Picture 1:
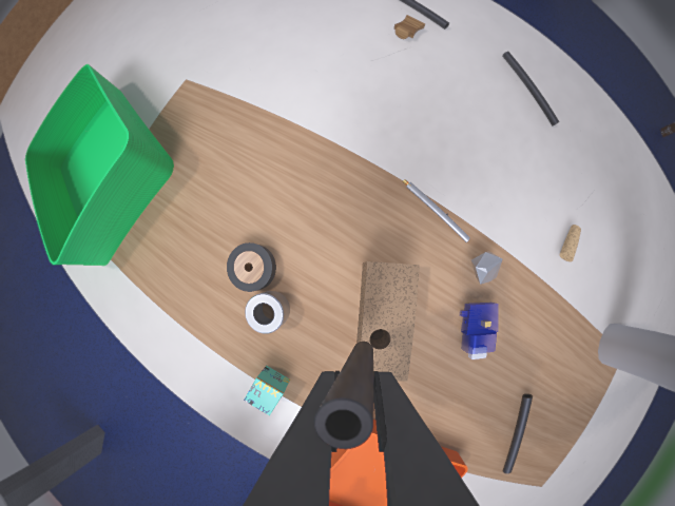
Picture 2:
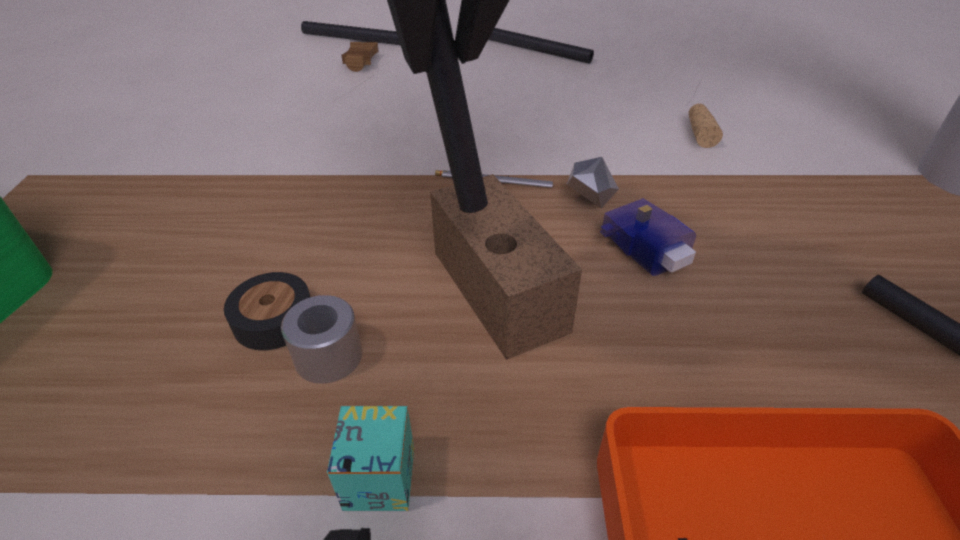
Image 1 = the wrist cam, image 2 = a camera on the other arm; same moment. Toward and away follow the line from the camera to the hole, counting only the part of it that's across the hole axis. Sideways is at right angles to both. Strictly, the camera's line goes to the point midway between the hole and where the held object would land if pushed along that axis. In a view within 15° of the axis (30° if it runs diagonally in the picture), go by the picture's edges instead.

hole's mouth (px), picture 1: (380, 339)
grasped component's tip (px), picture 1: (363, 351)
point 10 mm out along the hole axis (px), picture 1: (382, 343)
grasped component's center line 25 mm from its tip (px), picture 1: (361, 358)
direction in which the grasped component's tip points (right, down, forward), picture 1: [0.13, 0.21, 0.97]
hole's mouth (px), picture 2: (500, 243)
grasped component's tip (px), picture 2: (473, 204)
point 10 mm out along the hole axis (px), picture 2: (501, 226)
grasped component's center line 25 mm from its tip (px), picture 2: (461, 150)
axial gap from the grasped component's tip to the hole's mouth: 26.7 mm
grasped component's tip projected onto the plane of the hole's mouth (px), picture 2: (474, 253)
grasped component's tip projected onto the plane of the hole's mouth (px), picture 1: (360, 339)
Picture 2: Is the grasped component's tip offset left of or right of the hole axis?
left
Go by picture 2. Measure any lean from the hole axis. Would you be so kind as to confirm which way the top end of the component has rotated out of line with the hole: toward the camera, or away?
Away
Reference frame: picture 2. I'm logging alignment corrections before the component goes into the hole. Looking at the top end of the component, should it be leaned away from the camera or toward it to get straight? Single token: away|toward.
toward
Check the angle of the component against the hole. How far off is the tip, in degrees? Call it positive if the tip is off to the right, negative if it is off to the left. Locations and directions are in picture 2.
+10°
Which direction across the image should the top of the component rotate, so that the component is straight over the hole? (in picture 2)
Right
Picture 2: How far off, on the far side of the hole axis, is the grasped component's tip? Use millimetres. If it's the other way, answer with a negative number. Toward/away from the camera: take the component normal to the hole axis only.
-6.9
